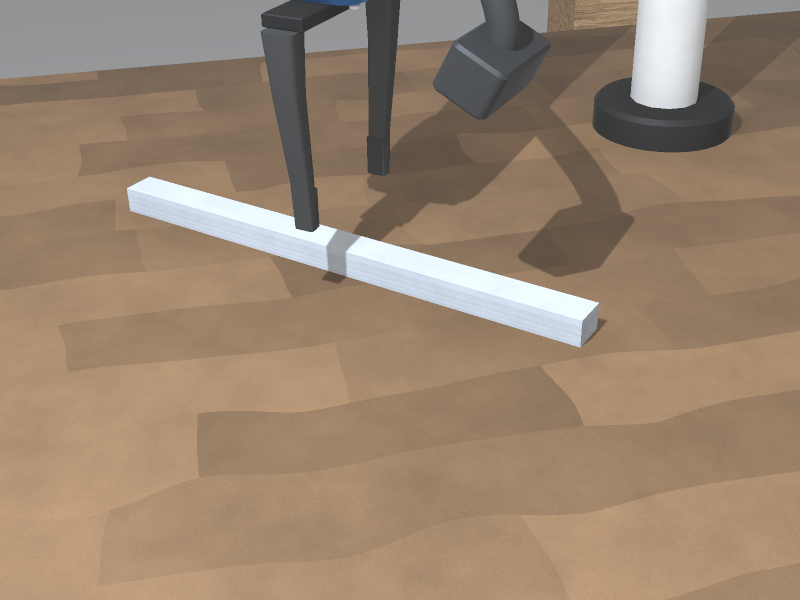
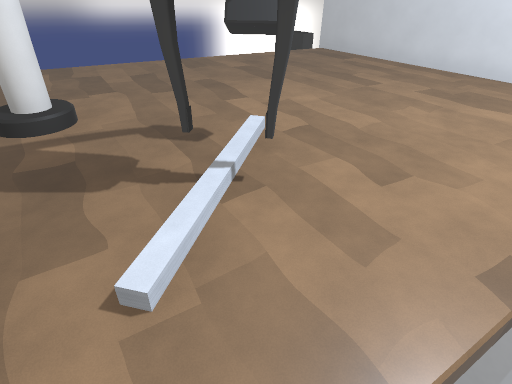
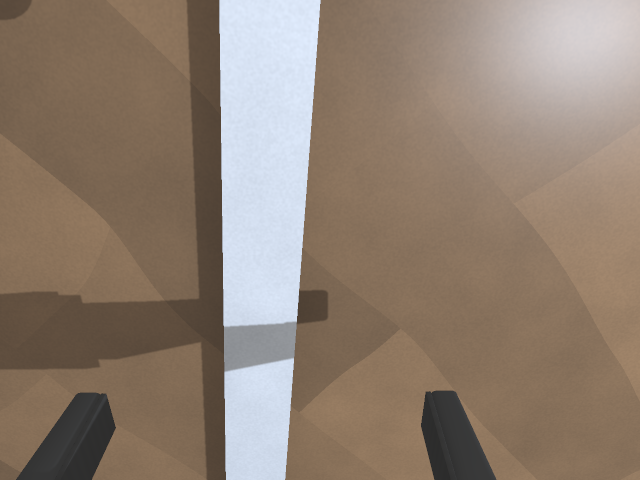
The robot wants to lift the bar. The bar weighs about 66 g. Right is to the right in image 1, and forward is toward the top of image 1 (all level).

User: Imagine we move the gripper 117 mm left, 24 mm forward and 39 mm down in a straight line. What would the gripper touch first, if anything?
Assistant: The bar
